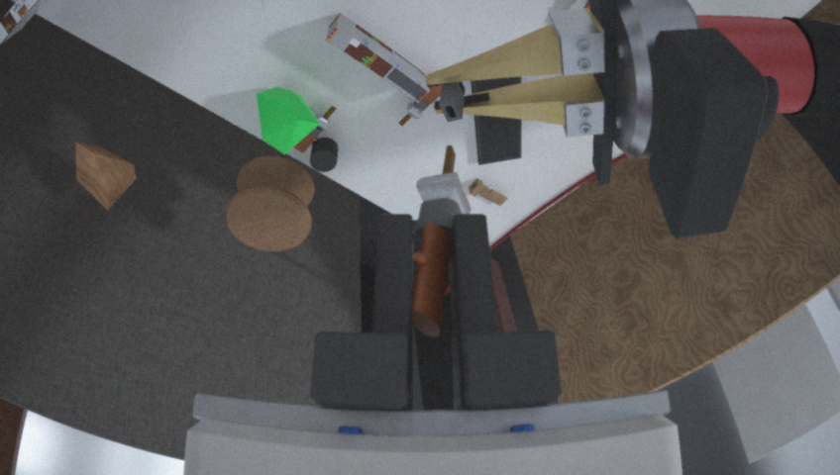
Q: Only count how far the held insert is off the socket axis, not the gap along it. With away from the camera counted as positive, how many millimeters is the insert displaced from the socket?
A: -4.9 mm
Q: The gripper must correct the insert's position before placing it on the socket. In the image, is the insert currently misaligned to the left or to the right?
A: To the right
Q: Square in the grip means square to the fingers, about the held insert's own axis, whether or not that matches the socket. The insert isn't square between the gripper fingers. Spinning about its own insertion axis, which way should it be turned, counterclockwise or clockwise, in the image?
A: clockwise
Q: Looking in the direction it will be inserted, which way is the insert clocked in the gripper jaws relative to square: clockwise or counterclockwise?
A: Counterclockwise
